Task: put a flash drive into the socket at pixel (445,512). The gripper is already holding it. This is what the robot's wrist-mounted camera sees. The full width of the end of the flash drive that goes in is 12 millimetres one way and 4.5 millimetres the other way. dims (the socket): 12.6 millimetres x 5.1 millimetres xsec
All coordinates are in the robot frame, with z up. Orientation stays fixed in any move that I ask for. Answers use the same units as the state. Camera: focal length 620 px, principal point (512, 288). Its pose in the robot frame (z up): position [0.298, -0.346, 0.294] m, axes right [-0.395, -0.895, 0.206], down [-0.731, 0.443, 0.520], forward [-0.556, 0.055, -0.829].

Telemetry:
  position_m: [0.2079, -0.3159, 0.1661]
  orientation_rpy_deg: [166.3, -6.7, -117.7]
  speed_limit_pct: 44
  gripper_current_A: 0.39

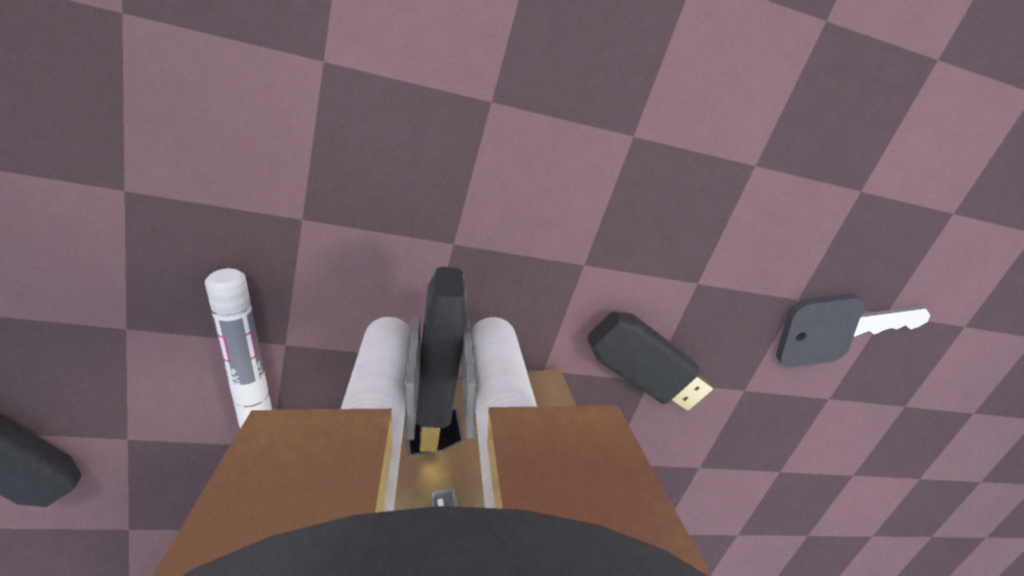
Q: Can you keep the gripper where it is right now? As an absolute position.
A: [0.2079, -0.3159, 0.1661]
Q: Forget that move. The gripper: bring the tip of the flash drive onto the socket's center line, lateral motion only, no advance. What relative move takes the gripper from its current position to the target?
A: [-0.0008, -0.0016, 0.0242]
